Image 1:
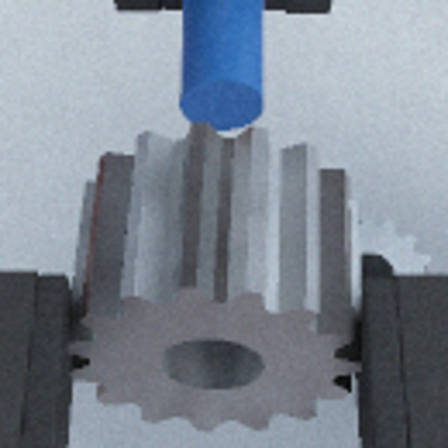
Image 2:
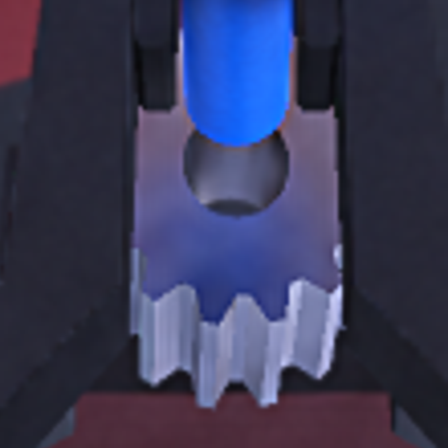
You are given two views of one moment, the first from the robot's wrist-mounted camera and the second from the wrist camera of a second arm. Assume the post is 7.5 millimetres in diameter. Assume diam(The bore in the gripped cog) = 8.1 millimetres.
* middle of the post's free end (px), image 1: (222, 105)
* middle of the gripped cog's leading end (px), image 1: (220, 203)
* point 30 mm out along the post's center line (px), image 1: (218, 440)
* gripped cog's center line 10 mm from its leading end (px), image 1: (214, 313)
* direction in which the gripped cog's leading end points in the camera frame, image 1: [0.04, -0.69, 0.72]
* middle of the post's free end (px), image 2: (236, 93)
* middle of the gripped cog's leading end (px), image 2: (236, 161)
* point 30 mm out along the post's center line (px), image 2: (236, 282)
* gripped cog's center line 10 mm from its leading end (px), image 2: (231, 224)
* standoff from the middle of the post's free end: 0.0099 m
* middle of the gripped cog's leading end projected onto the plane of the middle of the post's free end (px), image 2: (236, 93)
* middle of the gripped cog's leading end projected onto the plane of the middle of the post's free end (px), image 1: (222, 105)
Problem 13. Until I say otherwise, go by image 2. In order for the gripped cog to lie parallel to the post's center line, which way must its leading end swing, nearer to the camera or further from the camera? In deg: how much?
nearer, 0.1°
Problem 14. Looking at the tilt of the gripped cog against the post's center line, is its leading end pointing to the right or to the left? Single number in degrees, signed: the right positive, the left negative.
2.2
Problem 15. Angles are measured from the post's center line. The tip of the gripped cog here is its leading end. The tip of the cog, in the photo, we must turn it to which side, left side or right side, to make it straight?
left
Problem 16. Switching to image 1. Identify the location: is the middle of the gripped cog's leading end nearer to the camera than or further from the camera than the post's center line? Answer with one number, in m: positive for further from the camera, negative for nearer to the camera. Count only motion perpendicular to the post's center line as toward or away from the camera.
0.0000
